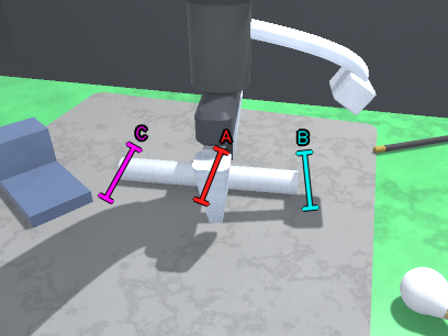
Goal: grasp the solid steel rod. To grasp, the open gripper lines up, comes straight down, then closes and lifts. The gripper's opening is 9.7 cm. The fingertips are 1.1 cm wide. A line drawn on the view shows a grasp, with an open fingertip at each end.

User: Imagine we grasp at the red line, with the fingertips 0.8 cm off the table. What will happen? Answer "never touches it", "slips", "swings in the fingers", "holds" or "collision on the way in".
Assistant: holds
